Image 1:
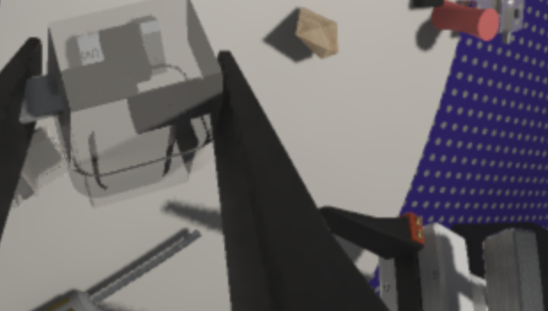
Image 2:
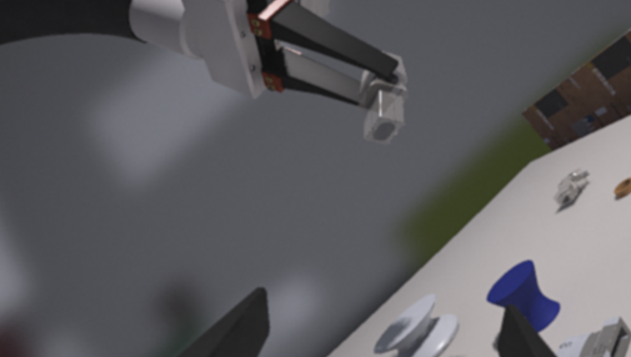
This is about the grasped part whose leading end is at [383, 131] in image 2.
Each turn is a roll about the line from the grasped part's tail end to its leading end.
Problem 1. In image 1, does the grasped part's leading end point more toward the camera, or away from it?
away
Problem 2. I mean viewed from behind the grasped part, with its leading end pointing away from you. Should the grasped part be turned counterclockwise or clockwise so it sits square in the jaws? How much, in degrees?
20° clockwise
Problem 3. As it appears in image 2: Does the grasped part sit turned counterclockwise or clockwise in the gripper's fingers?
clockwise
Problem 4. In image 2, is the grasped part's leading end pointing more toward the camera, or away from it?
toward
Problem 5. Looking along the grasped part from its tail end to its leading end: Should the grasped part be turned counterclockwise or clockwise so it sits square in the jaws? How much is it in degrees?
20° clockwise
